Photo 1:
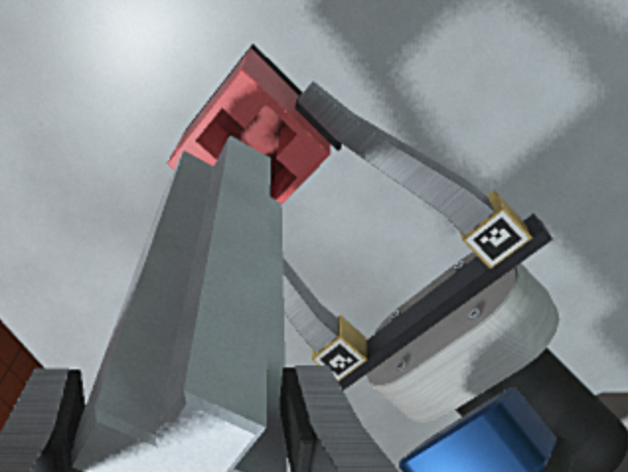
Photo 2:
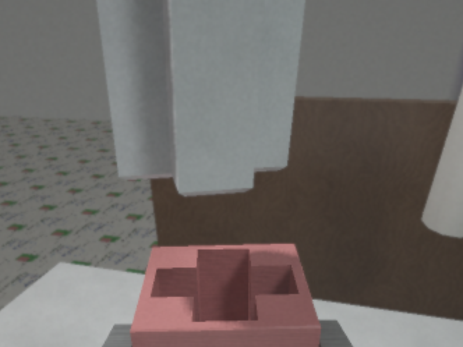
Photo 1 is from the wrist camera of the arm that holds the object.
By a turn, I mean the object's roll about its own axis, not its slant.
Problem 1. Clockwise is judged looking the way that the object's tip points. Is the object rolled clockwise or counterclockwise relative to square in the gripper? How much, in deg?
Clockwise, 26.5°

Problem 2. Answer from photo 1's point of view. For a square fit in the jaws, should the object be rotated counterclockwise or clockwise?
Counterclockwise

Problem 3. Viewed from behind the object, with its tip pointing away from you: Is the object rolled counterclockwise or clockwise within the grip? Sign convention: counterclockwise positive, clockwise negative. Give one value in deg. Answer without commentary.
-26.5
